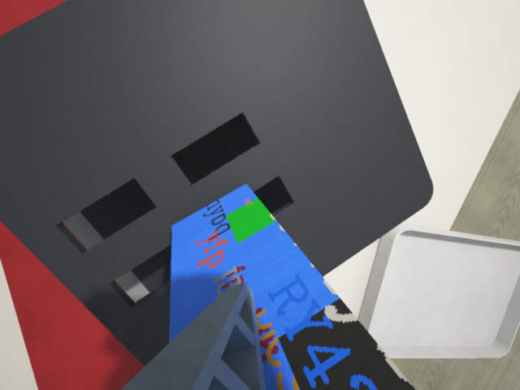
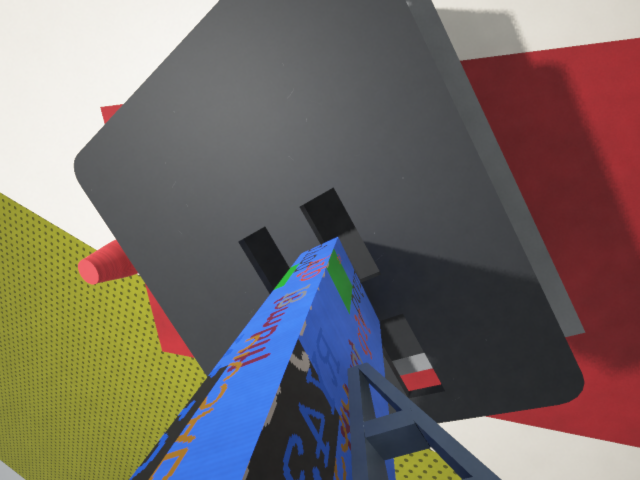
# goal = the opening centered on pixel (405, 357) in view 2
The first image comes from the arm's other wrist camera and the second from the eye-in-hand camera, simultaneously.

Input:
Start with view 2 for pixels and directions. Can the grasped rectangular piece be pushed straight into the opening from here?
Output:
Not yet. Swing the grasped rectangular piece's tail end 9° left and 8° away from the camera, pivoting on its tip. Twist it 3° counterclockwise, as seen from its tail end. Move the grasped rectangular piece 28.1 mm right and 21.7 mm away from the camera. Then push it straight in.
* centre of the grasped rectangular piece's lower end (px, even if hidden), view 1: (217, 216)
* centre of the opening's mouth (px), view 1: (156, 273)
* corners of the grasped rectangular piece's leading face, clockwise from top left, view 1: (176, 224), (244, 186), (255, 208), (191, 245)
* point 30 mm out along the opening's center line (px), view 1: (136, 322)
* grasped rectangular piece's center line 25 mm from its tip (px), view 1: (229, 249)
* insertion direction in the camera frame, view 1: [-0.21, -0.19, 0.96]
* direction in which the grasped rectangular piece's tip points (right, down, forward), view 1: [-0.30, -0.35, 0.89]
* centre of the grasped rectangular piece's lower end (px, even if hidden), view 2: (340, 286)
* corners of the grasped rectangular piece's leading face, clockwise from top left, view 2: (306, 254), (336, 240), (374, 318), (344, 329)
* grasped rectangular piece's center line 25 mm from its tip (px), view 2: (334, 320)
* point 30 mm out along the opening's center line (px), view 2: (399, 430)
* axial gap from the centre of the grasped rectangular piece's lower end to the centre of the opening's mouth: 2.5 mm
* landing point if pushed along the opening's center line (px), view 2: (342, 283)
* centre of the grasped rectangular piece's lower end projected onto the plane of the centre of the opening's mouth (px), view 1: (217, 214)
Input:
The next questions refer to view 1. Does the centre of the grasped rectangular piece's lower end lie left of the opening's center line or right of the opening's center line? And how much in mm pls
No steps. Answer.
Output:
19.7 mm right
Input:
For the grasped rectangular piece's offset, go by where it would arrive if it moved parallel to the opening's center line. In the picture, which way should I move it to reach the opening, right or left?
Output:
left
